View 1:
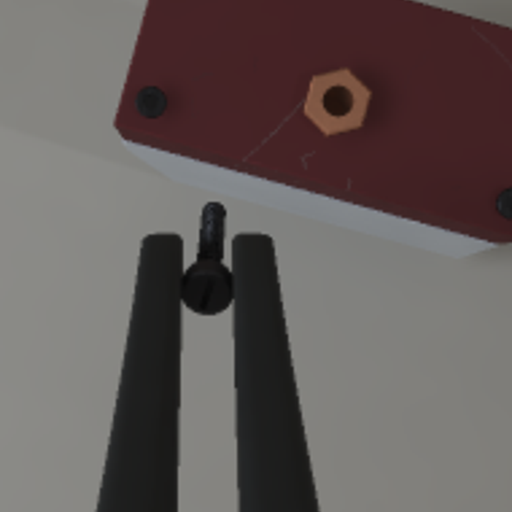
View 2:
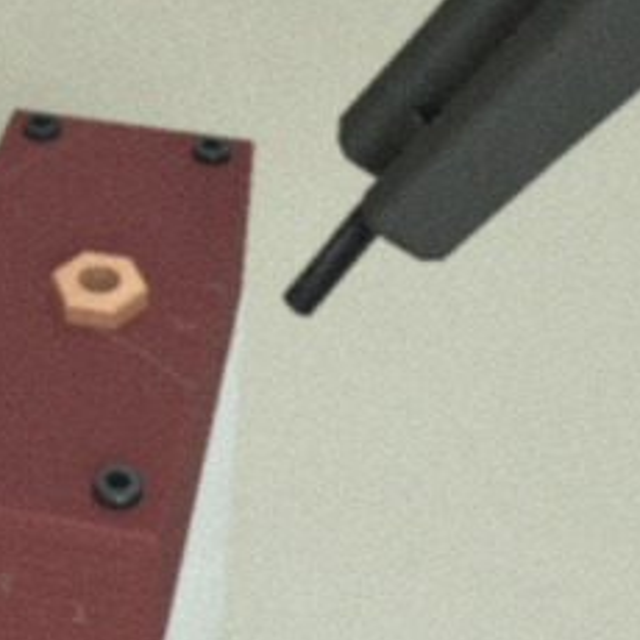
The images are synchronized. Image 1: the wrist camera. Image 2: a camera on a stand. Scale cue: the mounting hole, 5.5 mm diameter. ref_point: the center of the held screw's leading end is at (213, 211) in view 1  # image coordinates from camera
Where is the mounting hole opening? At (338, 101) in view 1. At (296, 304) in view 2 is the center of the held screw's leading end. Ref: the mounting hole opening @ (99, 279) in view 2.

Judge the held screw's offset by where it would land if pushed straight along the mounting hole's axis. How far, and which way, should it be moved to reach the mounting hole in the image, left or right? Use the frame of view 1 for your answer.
21.7 mm right
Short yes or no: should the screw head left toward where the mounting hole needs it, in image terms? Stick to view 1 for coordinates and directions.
No
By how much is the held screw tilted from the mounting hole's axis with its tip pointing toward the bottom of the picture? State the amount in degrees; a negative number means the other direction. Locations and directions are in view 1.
-29
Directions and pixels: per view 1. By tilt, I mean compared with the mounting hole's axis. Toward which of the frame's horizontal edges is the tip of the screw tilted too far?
Toward the top edge
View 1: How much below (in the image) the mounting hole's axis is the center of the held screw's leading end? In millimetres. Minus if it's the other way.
19.8
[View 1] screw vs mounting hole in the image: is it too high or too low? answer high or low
low
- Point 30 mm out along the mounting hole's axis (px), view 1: (359, 75)
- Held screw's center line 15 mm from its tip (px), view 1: (210, 255)
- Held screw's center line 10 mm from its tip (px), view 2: (349, 241)
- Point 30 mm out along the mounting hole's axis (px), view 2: (104, 72)
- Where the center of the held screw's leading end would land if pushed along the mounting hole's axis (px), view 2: (286, 397)
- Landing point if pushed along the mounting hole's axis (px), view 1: (213, 214)
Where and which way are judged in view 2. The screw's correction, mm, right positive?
-22.8 mm
